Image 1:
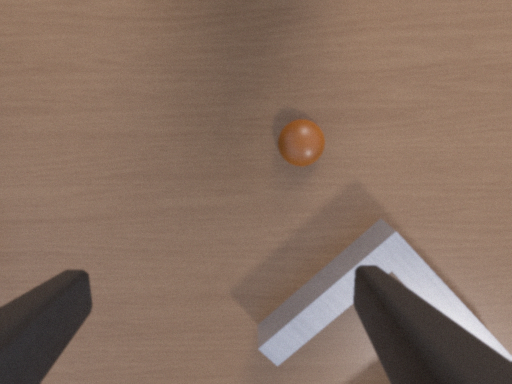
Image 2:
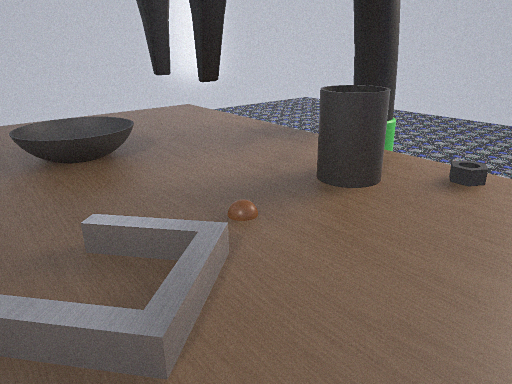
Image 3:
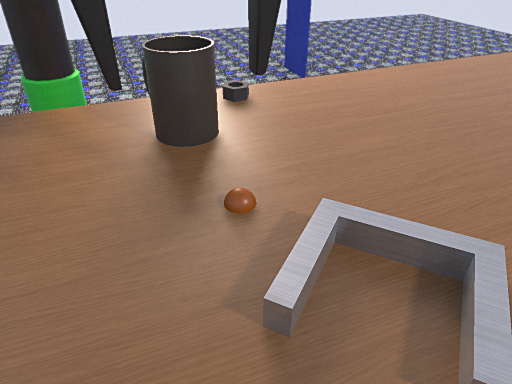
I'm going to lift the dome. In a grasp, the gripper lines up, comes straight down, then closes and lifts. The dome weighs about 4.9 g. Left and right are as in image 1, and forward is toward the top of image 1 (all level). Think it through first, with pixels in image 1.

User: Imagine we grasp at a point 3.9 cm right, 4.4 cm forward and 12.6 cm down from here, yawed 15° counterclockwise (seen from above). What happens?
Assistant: Open fingertips: [231, 147] and [364, 110]
Their height above the table: 1.0 cm
Way in: clear.
The fingers overlap it by 0.5 cm from their tips.
They meet a corner or a slope.
That's too steep for friction to hold.
Answer: It slips out of the fingers as they lift.
